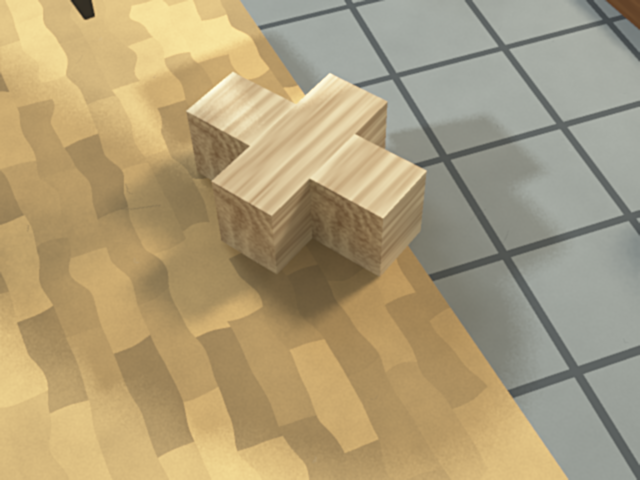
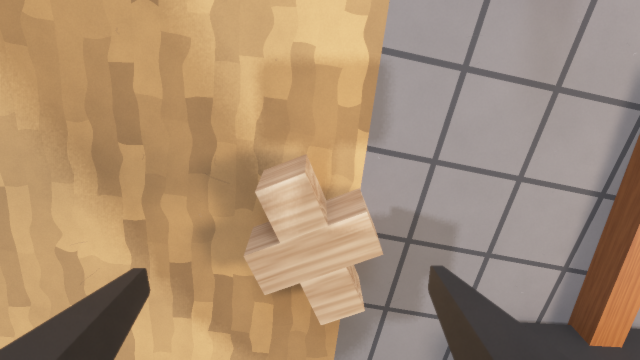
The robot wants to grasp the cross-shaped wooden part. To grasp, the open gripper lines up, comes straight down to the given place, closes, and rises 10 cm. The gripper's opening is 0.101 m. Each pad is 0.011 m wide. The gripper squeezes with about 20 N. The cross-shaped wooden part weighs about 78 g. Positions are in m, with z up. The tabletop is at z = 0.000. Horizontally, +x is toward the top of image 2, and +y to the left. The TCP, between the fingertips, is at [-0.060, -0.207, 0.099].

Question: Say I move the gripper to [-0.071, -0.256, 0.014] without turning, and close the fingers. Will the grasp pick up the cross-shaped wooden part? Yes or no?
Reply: No

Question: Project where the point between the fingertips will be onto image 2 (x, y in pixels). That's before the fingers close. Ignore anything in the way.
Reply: [383, 208]

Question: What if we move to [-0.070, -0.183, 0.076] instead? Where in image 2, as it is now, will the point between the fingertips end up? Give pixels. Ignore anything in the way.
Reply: [237, 268]

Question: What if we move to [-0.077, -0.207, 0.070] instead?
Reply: [294, 271]

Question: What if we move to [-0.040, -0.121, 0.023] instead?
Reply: [135, 163]

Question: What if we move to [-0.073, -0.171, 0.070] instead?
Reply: [214, 266]
